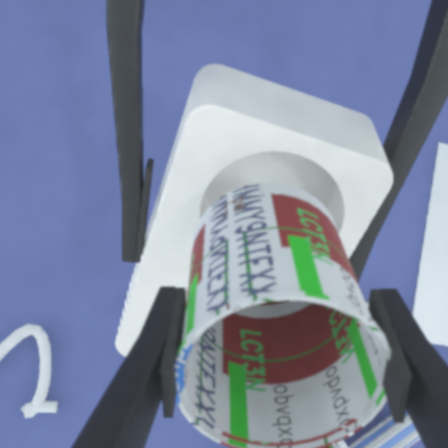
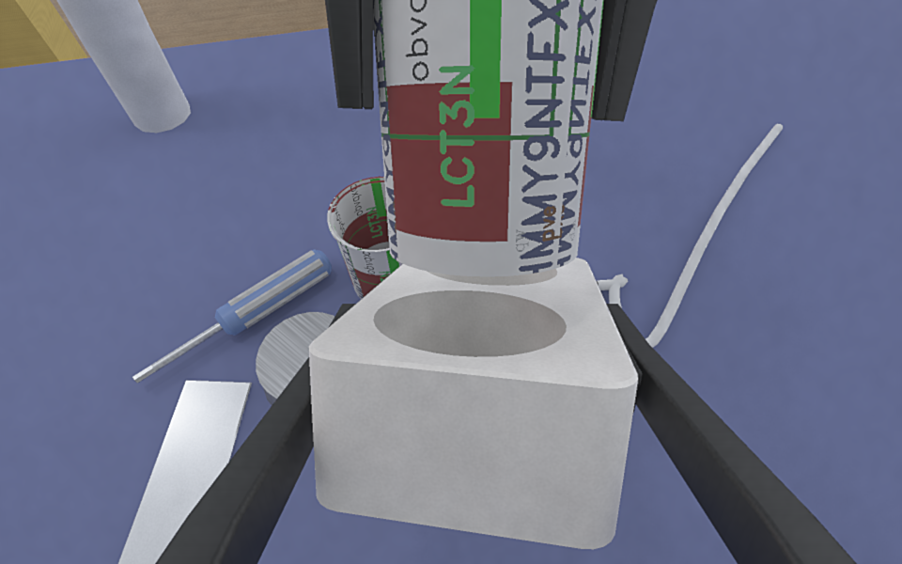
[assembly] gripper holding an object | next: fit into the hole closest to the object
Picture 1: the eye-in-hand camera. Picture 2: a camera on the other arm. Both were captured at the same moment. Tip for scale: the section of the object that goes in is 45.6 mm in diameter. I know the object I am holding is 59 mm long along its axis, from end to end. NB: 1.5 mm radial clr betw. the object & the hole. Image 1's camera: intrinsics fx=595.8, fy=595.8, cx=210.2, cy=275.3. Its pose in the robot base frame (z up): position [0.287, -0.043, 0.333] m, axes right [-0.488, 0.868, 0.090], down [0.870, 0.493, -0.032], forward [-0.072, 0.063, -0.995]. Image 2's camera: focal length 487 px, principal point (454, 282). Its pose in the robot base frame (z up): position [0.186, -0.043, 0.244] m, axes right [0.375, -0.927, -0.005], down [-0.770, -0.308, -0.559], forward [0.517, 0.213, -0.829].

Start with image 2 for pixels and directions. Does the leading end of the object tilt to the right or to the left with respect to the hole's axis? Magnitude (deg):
Right, 2.0°
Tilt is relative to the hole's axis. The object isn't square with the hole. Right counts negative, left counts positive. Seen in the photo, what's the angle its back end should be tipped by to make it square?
-2.0°
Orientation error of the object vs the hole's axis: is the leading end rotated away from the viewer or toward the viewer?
Away
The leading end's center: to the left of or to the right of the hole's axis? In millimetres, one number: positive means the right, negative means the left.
2.5
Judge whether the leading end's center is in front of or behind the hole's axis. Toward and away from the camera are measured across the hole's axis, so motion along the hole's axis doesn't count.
Behind
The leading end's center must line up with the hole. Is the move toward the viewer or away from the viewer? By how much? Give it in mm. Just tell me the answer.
Toward, 0.8 mm
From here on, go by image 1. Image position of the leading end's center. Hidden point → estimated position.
(264, 248)
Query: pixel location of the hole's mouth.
(271, 217)
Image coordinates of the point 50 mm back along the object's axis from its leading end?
(279, 358)
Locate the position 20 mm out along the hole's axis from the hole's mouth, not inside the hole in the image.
(273, 251)
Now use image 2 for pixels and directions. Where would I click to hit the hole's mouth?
(469, 317)
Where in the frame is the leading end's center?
(482, 247)
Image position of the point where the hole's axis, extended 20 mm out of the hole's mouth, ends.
(473, 240)
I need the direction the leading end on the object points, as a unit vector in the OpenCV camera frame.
[0.01, 0.95, 0.32]
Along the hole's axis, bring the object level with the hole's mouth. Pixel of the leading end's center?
(479, 316)
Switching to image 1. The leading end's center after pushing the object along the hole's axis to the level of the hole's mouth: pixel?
(263, 217)
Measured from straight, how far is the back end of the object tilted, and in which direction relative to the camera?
2.7°, toward the camera
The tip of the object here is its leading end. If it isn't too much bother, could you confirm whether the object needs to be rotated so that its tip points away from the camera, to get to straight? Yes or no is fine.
No
